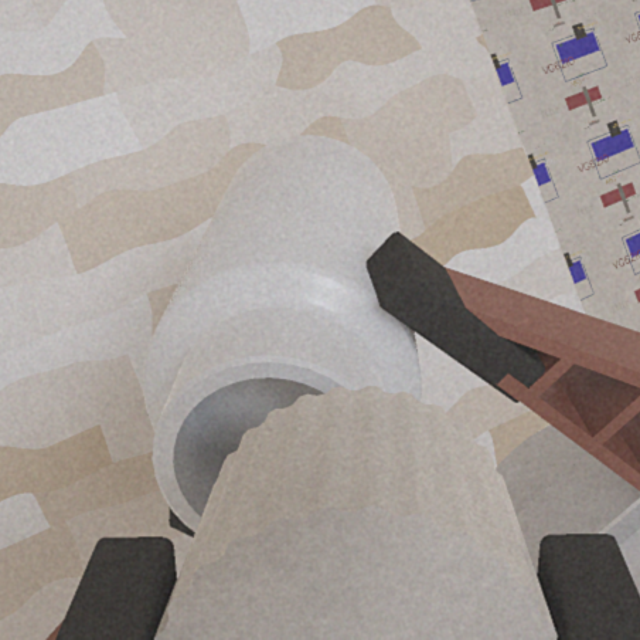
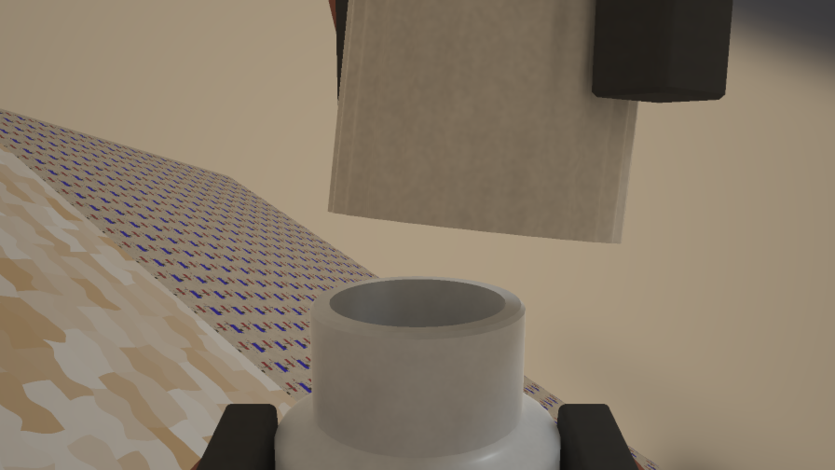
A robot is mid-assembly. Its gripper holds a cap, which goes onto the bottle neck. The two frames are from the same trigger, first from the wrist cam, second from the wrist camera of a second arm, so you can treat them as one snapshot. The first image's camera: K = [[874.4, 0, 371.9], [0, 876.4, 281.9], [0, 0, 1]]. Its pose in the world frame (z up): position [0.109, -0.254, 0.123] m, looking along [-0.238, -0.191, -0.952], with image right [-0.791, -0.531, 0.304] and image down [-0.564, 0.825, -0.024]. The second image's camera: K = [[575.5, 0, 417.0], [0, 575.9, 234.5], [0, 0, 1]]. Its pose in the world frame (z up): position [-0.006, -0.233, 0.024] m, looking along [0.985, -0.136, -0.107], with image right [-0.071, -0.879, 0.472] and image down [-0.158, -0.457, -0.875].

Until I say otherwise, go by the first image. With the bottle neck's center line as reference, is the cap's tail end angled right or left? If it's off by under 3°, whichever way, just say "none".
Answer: none

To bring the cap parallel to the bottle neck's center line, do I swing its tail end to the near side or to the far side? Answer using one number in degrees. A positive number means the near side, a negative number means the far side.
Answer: -9

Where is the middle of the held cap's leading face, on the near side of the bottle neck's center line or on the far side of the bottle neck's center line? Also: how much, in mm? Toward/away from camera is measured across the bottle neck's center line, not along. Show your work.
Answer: The first image: leading end at (360, 530), bottle neck at (271, 464)
The second image: leading end at (471, 226), bottle neck at (417, 299)
Let g be the gap along the axis, d the offset away from the first image's camera, and s the offset to the right in the first image
s ≈ 12.0 mm
In the first image it looks 6.2 mm out along the axis: 0.56 g + 0.83 d - 0.07 s = 6.2
In the second image it looks 9.4 mm out along the axis: 0.96 g - 0.16 d - 0.21 s = 9.4
Solving: g = 12.4 mm, d = 0.1 mm
Answer: far side, 0.1 mm

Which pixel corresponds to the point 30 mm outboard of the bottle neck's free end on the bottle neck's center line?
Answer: (244, 629)

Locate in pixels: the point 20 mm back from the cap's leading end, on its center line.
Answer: (357, 630)

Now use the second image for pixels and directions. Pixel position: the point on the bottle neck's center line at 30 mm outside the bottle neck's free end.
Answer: (417, 93)

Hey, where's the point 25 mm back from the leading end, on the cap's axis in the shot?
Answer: (492, 31)

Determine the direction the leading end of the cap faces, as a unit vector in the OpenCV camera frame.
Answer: [-0.11, 0.99, 0.05]

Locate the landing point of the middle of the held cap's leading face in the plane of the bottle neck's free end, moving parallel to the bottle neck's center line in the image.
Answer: (469, 319)

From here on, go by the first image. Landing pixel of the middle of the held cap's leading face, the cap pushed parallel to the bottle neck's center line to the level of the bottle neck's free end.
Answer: (359, 471)
